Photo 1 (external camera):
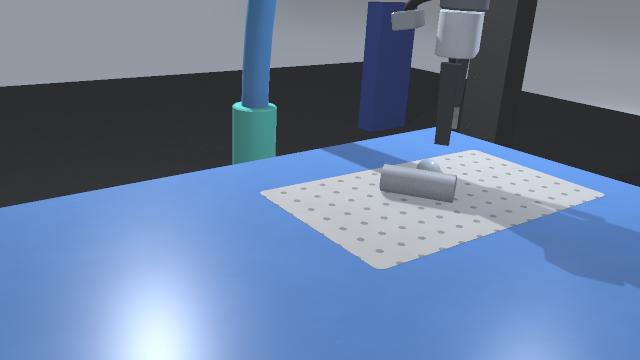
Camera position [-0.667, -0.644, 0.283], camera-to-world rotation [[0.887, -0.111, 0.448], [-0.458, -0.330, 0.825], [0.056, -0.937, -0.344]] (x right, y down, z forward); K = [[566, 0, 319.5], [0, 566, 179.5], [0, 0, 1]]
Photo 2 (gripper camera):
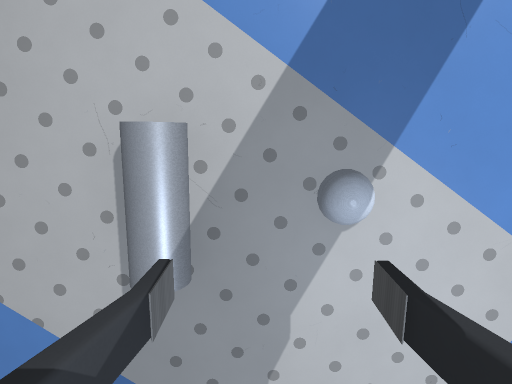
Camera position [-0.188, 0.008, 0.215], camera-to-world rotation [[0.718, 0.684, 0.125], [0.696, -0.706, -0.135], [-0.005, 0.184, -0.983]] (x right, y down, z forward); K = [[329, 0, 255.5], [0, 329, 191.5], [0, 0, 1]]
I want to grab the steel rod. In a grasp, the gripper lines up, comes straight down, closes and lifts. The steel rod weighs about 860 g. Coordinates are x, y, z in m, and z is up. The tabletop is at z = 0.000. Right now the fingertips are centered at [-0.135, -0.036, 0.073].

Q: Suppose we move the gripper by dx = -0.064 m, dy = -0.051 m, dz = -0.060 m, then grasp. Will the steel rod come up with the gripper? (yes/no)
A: yes
